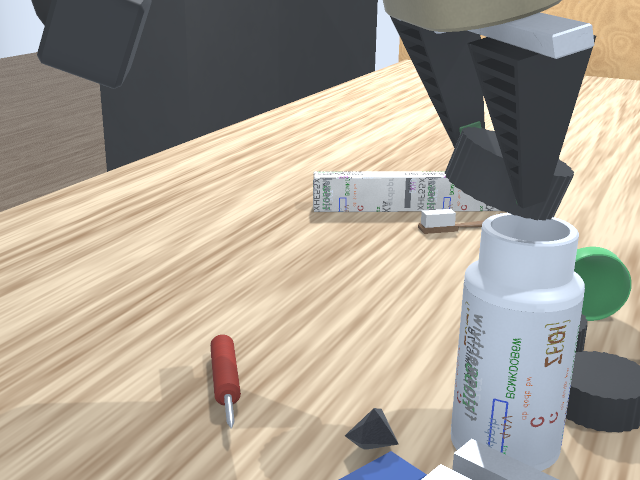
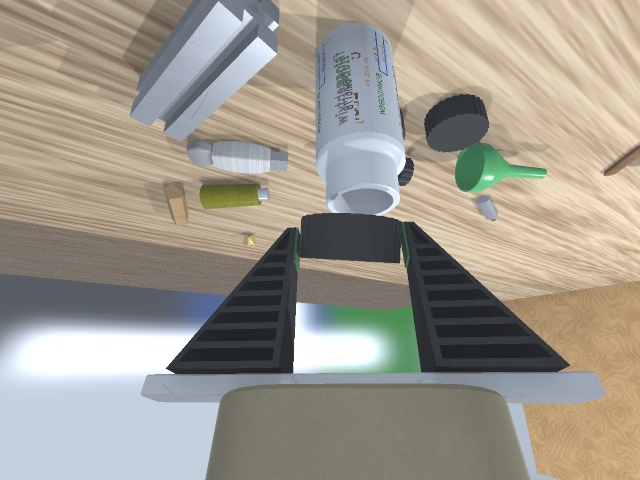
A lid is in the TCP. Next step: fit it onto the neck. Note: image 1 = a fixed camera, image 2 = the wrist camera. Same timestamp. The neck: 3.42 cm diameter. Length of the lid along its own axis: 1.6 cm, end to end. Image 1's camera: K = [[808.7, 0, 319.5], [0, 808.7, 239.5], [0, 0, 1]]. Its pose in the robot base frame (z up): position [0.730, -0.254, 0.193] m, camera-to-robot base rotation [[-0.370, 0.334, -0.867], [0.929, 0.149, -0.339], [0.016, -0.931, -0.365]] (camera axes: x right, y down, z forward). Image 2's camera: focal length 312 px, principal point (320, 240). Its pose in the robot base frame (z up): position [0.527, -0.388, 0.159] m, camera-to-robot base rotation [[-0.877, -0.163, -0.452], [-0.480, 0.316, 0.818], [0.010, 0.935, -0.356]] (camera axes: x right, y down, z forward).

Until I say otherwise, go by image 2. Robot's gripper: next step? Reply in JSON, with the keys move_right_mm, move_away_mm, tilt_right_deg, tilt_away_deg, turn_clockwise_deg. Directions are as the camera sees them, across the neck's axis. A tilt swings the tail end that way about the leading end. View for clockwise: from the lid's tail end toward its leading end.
{"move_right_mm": 5.5, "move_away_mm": 16.7, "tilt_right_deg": 6, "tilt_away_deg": -16, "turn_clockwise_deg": 0}
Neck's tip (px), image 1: (530, 227)
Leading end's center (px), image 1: (499, 193)
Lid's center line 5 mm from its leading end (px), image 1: (504, 180)
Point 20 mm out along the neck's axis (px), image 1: (536, 174)
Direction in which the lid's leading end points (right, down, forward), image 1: [-0.31, 0.87, 0.38]
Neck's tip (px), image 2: (362, 203)
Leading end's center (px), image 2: (350, 220)
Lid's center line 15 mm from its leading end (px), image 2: (348, 258)
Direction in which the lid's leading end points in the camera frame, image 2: [0.06, -1.00, 0.07]
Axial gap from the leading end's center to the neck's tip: 15.9 mm
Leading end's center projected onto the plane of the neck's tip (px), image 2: (349, 186)
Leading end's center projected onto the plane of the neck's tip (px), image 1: (494, 236)
